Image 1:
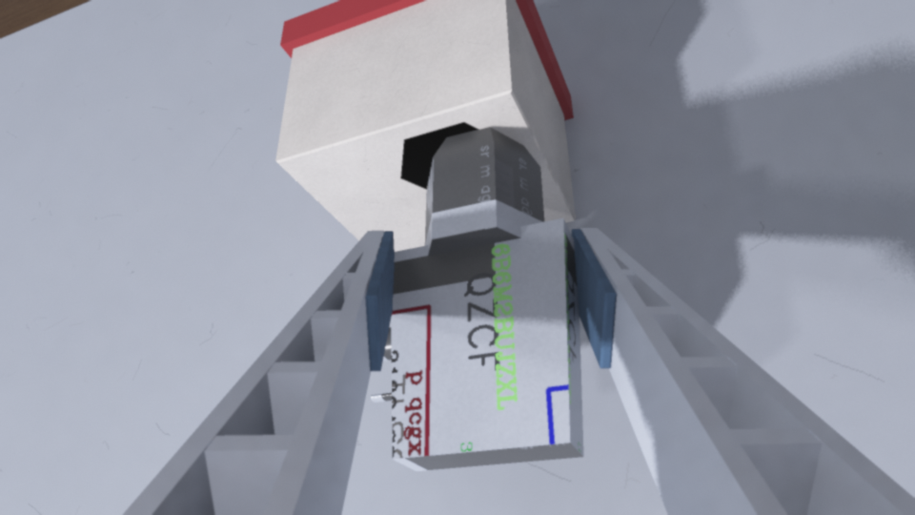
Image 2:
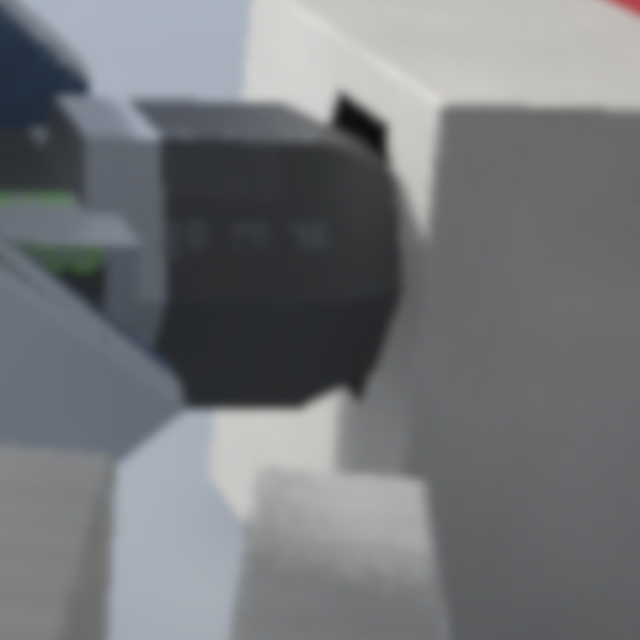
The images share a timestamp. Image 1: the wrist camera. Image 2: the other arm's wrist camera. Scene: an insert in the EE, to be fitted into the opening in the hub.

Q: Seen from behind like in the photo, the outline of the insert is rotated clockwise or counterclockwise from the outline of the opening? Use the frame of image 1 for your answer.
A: clockwise
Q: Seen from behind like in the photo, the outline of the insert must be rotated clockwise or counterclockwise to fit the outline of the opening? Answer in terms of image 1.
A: counterclockwise
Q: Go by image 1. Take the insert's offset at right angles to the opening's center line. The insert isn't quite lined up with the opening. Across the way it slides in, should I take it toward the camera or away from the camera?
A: away
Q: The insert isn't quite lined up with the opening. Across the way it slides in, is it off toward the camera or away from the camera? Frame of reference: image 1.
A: toward
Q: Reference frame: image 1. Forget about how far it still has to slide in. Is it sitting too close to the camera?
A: Yes
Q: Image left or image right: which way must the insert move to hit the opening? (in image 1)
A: Image left
